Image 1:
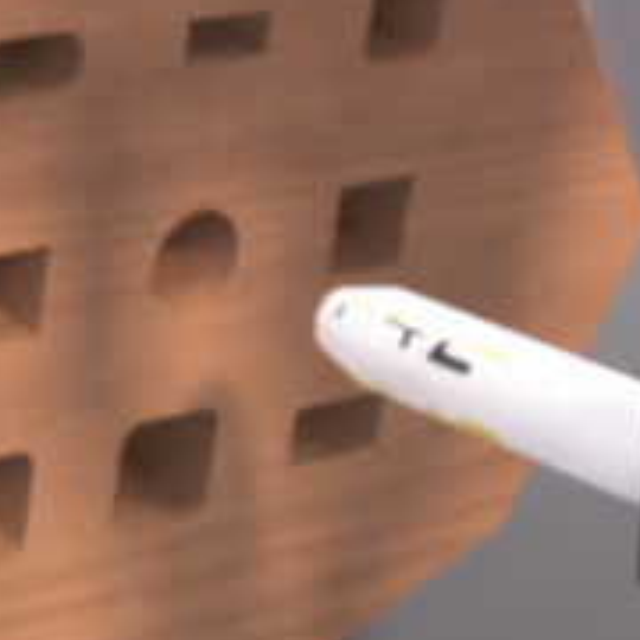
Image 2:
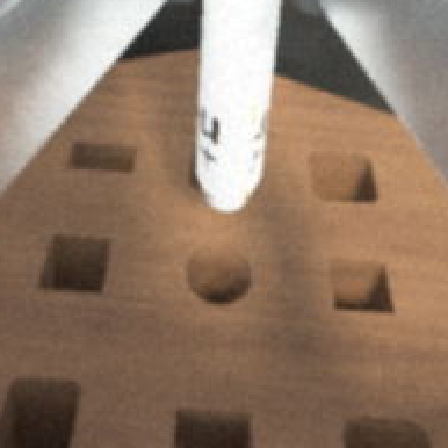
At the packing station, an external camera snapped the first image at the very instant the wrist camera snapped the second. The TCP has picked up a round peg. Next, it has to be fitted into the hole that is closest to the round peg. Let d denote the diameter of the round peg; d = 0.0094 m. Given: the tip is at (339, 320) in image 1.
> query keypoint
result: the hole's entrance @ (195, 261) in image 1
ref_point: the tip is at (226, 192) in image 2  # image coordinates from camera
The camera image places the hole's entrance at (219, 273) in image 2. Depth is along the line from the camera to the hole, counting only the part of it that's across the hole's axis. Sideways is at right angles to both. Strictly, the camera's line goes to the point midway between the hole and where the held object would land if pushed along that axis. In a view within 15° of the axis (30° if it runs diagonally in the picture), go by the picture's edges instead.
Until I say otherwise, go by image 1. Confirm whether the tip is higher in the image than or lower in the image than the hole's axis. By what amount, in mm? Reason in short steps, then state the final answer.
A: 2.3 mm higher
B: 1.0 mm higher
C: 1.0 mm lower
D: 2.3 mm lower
Tip at (339, 320), hole at (195, 261)
Gap along the axis ≈ 20.4 mm
Pushed straight in, it lands at (202, 238)
Its miss has a component of 23.1 px toward the top of the picture
Scale that way ≈ 10.09 px/mm
Offset = 23.1 / 10.09 = 2.3 mm
=> A
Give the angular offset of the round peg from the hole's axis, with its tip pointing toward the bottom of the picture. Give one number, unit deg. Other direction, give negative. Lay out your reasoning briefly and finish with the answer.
Tip at (339, 320)
30 mm back along its center line: (583, 420)
If it were straight, that would be at (570, 459)
The difference has a component of 40.2 px toward the top of the picture
At about 11.6 px/mm, that's 40.2 / 11.6 = 3.5 mm
Its back end leans asin(3.5 / 30) = 7° that way, so its tip points toward the bottom of the picture
=> 7
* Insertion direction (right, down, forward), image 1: [-0.58, -0.35, 0.74]
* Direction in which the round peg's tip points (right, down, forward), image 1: [-0.61, -0.24, 0.75]
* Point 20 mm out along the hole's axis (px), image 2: (229, 182)
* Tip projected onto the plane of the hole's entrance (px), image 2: (215, 286)
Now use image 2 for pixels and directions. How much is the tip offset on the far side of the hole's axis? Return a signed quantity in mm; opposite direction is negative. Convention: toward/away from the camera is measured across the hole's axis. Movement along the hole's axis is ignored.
-2.4
